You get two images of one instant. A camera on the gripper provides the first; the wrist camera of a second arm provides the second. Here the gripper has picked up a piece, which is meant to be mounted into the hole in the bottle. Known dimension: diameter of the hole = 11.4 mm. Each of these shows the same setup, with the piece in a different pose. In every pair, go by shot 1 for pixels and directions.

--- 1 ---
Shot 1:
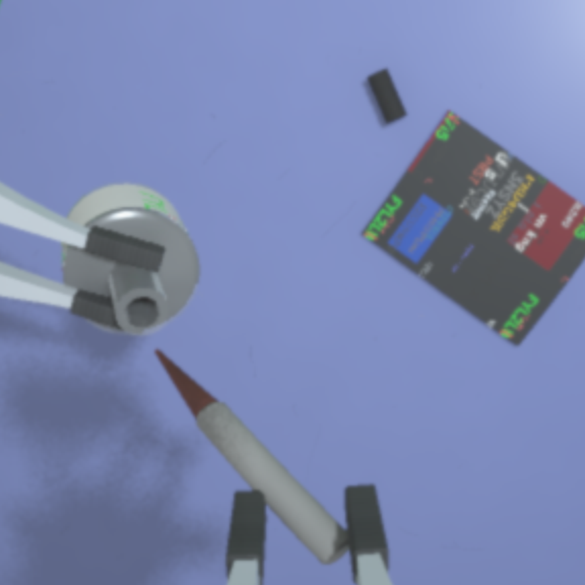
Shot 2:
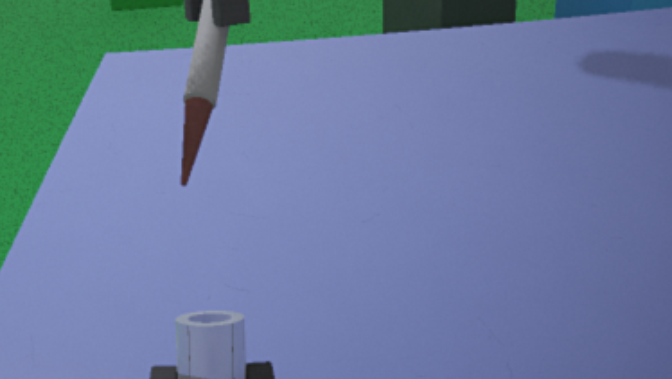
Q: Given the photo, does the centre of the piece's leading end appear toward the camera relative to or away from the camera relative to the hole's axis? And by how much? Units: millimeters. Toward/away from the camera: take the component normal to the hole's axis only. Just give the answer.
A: Toward, 6 mm
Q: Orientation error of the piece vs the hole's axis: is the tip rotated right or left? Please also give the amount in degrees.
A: Left, 19 deg
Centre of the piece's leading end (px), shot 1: (156, 350)

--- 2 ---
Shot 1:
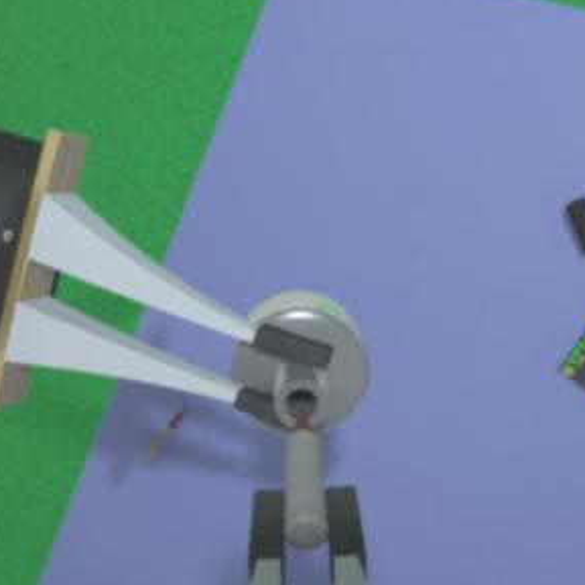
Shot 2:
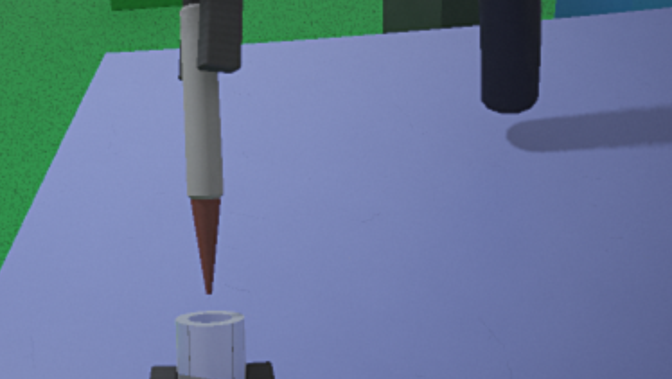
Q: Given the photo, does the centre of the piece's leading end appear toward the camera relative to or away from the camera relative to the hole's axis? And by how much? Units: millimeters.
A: 0 mm
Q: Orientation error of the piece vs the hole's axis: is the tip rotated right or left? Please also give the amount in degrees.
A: 0 deg
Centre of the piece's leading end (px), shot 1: (301, 412)
